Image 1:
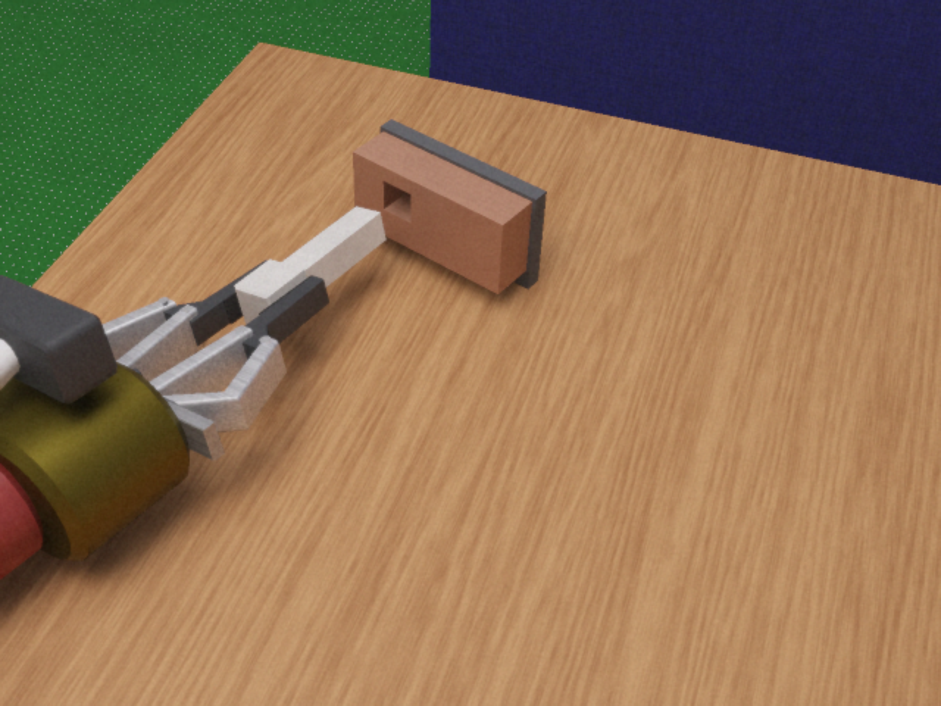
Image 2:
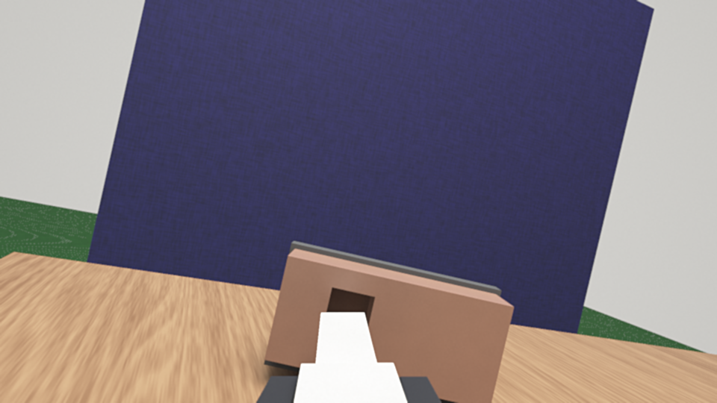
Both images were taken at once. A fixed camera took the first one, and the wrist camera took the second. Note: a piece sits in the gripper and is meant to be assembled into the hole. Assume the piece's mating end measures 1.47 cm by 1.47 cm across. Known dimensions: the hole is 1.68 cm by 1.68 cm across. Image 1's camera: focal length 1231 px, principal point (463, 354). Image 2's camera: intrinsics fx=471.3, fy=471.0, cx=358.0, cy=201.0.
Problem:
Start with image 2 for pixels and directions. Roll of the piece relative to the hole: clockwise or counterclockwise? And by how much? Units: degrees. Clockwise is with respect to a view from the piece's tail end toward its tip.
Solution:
counterclockwise, 12°
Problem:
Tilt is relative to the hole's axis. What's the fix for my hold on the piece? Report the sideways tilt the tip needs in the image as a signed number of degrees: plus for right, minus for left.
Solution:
2°
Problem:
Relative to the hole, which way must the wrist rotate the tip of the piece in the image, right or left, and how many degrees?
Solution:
Right, 2 degrees
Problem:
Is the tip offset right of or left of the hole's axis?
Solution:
left
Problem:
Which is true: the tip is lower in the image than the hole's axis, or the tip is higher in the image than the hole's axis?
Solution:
lower
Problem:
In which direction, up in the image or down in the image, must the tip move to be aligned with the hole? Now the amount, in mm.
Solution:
up, 3 mm
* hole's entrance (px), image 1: (397, 202)
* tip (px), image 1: (371, 223)
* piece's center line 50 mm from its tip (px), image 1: (300, 277)
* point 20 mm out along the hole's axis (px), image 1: (369, 221)
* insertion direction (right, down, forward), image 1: [0.61, -0.53, 0.59]
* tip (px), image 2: (342, 334)
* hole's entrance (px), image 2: (348, 313)
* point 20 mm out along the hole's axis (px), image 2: (348, 328)
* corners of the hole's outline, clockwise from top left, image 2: (332, 287), (375, 296), (365, 339), (322, 330)
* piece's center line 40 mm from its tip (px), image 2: (345, 380)
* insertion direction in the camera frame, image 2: [-0.02, -0.02, 1.00]
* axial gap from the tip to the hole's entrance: 17 mm
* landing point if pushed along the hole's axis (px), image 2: (343, 320)
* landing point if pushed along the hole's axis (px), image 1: (394, 206)
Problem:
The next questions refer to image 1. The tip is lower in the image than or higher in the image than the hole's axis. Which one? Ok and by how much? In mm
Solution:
lower, 1 mm
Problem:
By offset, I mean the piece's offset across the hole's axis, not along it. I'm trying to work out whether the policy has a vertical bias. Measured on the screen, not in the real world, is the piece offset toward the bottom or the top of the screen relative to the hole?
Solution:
Bottom
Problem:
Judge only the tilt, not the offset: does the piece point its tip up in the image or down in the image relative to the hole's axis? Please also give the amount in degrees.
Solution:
up, 1°
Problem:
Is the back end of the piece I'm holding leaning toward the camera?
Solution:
Yes.
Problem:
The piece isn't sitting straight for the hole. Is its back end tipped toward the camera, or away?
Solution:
Toward
